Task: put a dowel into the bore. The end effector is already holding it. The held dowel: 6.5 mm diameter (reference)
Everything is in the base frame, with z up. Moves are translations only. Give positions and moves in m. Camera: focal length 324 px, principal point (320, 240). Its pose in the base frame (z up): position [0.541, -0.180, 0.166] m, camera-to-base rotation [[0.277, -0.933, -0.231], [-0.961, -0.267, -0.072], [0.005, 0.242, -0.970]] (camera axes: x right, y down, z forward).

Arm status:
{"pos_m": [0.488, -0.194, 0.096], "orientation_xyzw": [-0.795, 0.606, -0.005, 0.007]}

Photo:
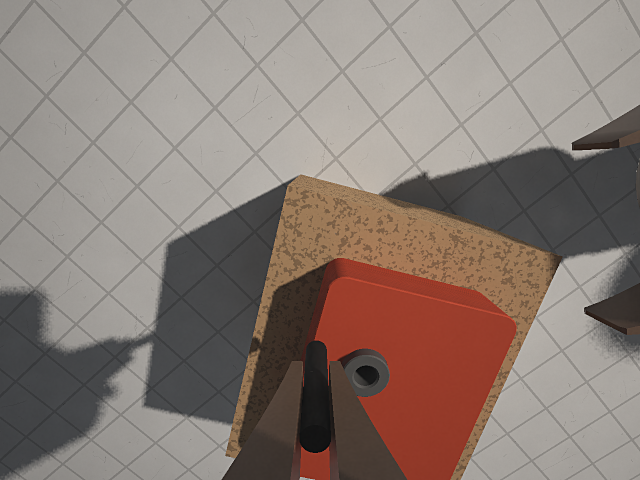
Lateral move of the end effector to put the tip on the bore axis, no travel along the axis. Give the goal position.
[0.482, -0.212, 0.096]
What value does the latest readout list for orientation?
[-0.795, 0.606, -0.005, 0.007]
